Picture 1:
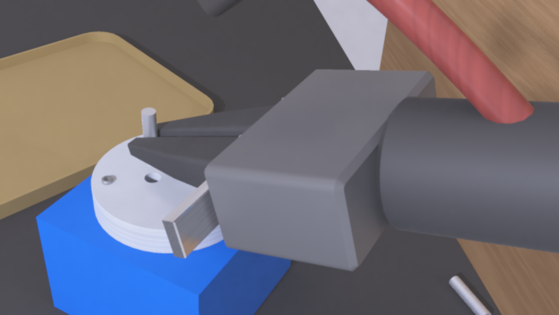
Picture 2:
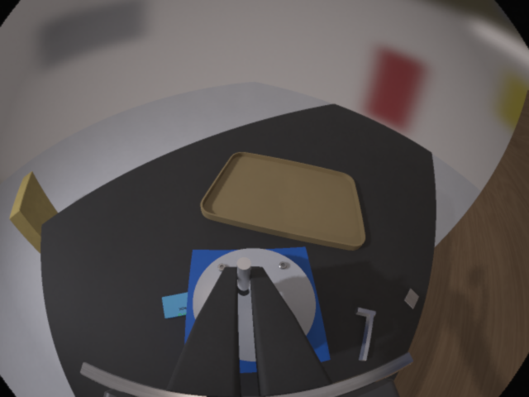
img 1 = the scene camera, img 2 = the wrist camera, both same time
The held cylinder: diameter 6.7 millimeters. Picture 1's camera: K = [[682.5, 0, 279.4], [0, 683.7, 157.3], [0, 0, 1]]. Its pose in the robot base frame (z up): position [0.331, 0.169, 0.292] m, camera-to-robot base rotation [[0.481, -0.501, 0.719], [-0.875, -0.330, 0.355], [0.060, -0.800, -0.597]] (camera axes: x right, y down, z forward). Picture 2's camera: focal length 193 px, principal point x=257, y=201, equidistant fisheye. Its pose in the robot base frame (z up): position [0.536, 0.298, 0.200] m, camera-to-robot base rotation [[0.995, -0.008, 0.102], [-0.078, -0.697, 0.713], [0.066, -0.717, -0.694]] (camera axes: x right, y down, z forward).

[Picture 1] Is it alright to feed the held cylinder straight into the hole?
Yes. It's lined up and straight, so push it straight in.
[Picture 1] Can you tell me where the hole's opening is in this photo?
x=152, y=177
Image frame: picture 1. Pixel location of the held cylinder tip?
x=152, y=162
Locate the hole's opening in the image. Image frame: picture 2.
x=243, y=290
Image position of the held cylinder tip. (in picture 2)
x=243, y=285
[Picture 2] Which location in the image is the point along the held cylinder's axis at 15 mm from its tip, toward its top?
x=243, y=275
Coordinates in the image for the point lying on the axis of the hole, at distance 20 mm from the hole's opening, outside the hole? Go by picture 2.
x=243, y=278
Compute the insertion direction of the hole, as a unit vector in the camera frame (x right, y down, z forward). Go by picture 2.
[-0.07, 0.72, 0.69]
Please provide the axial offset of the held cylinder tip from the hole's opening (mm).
9
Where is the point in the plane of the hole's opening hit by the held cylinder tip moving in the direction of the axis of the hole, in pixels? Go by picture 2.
x=243, y=290
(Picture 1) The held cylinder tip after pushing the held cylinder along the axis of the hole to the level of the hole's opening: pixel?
x=153, y=177
